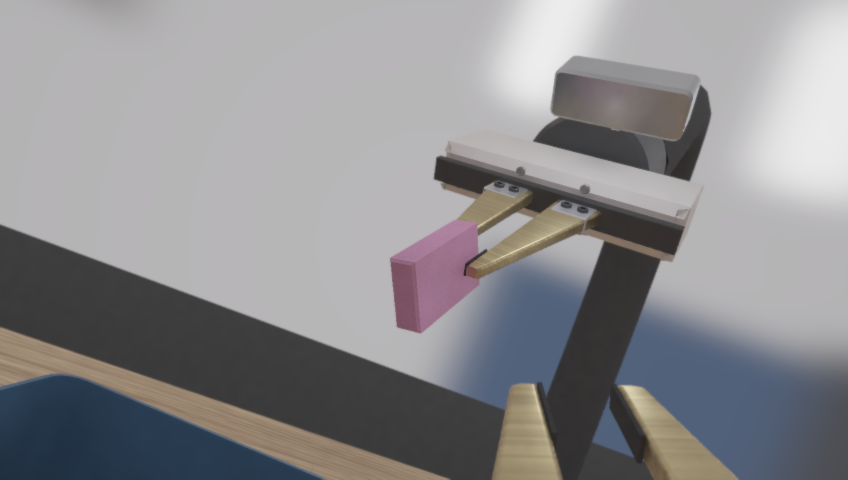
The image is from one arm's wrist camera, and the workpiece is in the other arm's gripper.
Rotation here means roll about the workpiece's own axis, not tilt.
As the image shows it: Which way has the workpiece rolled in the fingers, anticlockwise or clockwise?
anticlockwise
